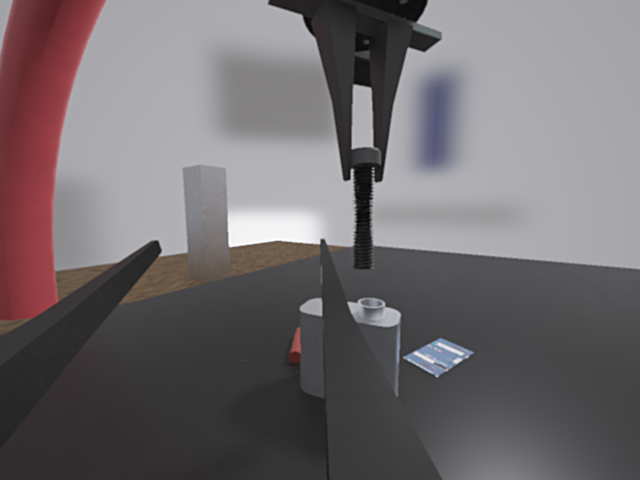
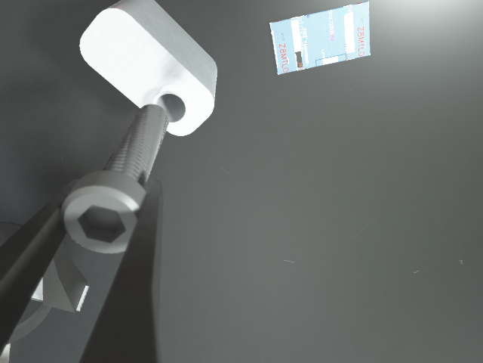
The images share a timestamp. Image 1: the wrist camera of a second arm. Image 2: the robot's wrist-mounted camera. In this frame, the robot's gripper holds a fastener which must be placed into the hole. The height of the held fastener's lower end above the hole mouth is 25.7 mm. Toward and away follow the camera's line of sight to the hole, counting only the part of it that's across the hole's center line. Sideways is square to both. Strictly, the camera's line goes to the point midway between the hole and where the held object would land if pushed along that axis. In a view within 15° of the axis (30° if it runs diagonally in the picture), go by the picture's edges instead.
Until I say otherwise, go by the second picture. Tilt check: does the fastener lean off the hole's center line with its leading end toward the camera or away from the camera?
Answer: Away
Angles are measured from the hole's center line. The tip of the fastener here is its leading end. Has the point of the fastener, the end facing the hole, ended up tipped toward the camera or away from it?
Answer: Away from it
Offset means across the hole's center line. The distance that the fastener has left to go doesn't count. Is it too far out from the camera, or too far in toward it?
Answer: Too far in toward the camera, 2 mm.
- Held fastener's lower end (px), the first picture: (363, 268)
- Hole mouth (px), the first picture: (371, 302)
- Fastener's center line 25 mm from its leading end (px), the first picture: (363, 235)
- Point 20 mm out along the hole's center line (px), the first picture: (371, 276)
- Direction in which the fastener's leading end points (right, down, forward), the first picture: [0.02, 1.00, 0.09]
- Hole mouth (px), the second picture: (170, 108)
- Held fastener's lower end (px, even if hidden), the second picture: (153, 118)
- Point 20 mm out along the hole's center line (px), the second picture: (165, 123)
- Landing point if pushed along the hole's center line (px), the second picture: (161, 100)
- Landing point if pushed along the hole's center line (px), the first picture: (362, 301)
